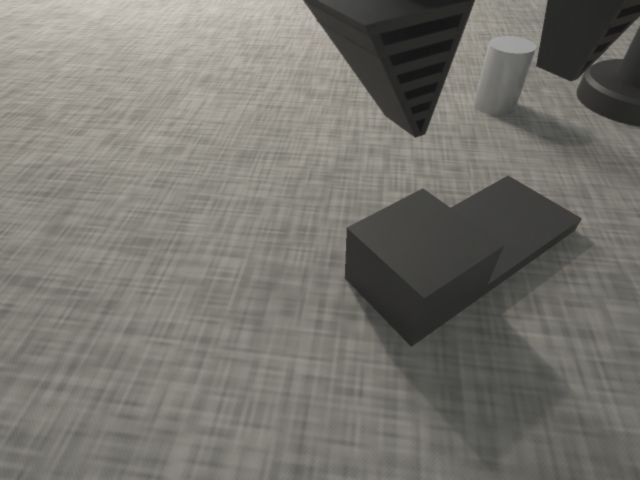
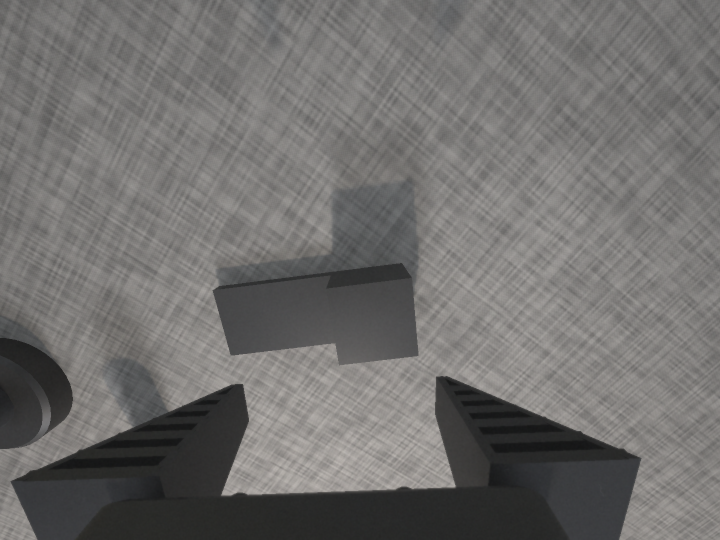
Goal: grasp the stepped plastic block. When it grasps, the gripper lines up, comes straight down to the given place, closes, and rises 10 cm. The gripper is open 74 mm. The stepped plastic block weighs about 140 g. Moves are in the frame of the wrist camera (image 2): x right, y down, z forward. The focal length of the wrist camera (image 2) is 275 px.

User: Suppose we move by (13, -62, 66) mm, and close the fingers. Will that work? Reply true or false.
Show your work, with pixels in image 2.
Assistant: Open fingertips: (310, 254) and (427, 249)
Their height above the table: 27 mm
Way in: clear.
Between the pads: nothing. They close 6 mm to the side of it.
Answer: false

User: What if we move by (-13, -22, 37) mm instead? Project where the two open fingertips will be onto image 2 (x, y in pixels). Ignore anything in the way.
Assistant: (250, 327) and (390, 321)

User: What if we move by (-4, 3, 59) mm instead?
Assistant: (280, 361) and (402, 356)
